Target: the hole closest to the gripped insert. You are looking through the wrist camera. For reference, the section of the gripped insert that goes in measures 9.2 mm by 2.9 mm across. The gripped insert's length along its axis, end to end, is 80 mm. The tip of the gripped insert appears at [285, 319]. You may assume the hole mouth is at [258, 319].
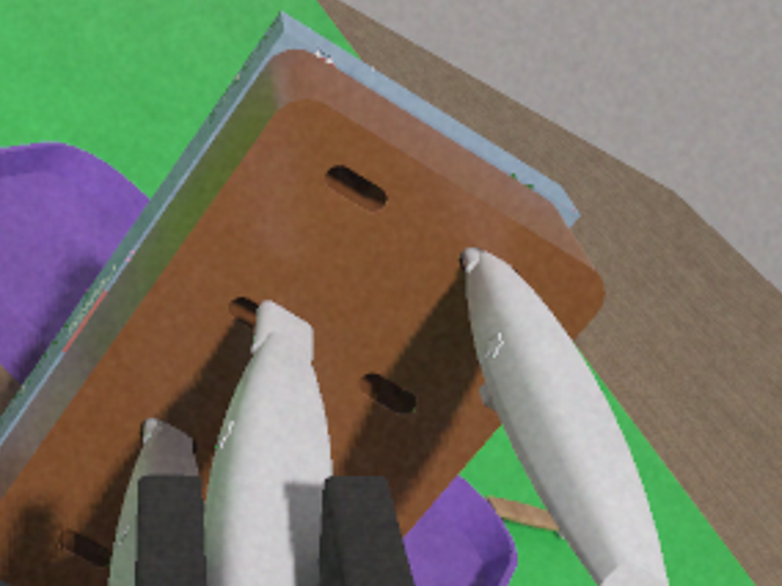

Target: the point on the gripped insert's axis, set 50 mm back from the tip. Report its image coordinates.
[267, 518]
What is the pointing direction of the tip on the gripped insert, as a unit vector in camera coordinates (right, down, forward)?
[0.13, -0.26, 0.96]
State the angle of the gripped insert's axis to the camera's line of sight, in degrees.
25.9°
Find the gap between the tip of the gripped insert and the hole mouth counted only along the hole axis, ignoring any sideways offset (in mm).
9.8 mm
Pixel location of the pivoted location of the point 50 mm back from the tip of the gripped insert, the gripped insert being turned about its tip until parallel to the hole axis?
[310, 545]
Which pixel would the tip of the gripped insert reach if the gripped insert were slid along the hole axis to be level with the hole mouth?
[282, 288]
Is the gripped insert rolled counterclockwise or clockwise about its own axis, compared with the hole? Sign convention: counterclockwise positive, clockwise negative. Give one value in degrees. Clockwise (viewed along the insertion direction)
1.9
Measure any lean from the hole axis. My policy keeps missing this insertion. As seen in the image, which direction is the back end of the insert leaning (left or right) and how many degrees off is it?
Left, 5.1 degrees
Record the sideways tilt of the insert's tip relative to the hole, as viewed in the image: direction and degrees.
Right, 5.1°
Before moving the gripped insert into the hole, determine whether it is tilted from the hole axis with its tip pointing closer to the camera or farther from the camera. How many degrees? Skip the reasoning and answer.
farther, 4.4°
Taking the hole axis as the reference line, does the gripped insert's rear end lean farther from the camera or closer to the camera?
closer
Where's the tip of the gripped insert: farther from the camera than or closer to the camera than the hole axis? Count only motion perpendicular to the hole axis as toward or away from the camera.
closer
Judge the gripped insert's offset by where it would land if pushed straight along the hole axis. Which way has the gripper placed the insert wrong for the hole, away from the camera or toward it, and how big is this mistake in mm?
Toward the camera, 5.2 mm.
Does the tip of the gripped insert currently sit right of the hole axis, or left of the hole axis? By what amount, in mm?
right, 4.2 mm
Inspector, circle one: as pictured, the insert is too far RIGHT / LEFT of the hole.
Right
